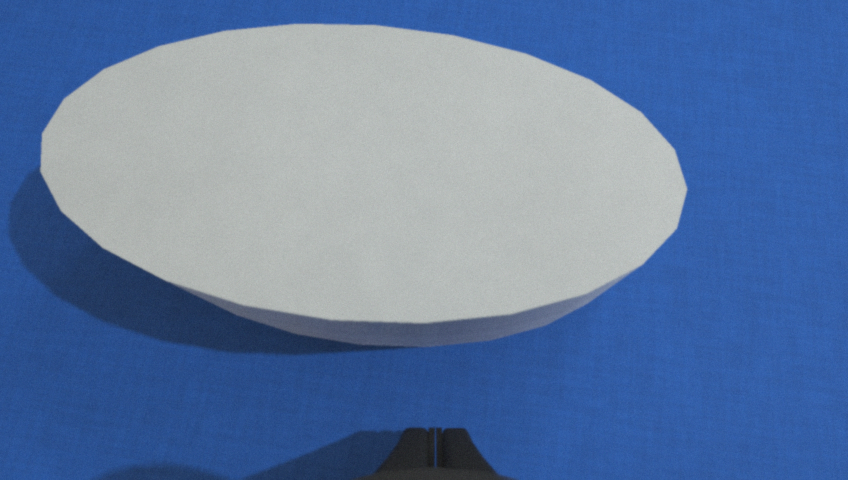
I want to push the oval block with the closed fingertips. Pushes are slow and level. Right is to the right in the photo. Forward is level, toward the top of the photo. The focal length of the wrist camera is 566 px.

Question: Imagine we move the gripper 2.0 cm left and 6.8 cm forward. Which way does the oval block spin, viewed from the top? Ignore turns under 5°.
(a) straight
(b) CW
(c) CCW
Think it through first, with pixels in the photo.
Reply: The push goes from [435, 444] to [361, 179].
In the photo, it goes mostly up.
The center of mass is at [367, 197]. Projected to the push's height, it's at [370, 207].
The push's line passes through the center of mass.
Pushing up, through the center of mass, slides it with almost no turn.
Answer: a

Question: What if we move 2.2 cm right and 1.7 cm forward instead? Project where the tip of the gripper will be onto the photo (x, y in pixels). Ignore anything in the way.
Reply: [525, 372]
